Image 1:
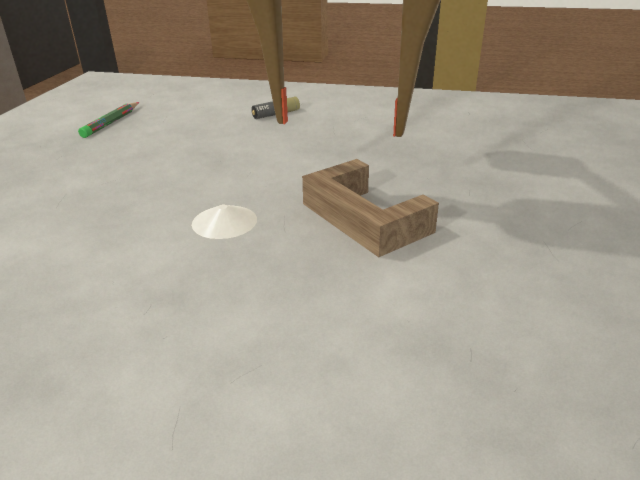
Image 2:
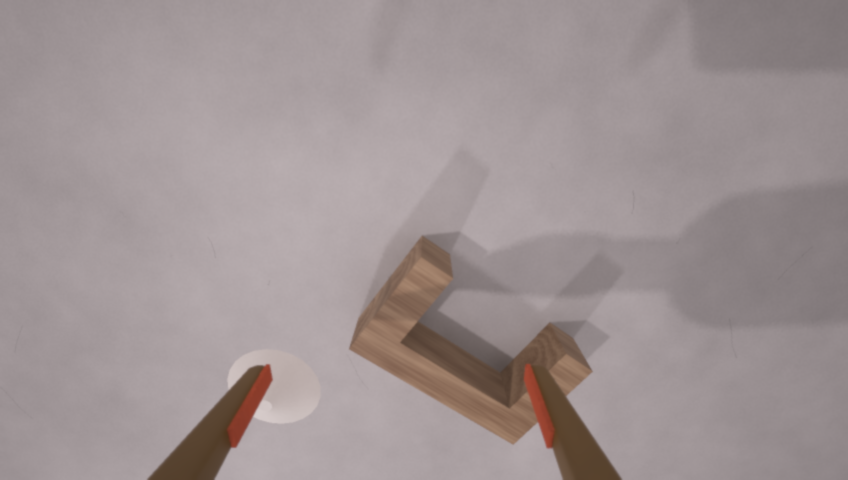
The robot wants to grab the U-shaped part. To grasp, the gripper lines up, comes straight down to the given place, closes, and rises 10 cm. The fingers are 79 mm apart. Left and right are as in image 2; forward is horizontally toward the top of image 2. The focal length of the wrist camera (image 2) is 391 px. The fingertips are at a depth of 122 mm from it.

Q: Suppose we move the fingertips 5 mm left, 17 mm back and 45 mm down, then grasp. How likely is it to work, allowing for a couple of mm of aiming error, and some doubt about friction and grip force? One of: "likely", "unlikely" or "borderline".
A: likely

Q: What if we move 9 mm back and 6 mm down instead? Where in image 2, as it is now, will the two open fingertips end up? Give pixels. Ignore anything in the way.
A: (282, 382) and (517, 382)

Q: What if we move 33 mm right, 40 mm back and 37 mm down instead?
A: (390, 389) and (572, 389)

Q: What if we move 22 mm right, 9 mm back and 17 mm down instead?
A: (354, 362) and (574, 362)

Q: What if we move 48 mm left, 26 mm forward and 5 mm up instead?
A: (83, 305) and (365, 305)

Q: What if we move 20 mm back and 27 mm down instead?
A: (304, 366) and (504, 366)

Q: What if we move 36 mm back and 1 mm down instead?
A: (287, 453) and (514, 453)
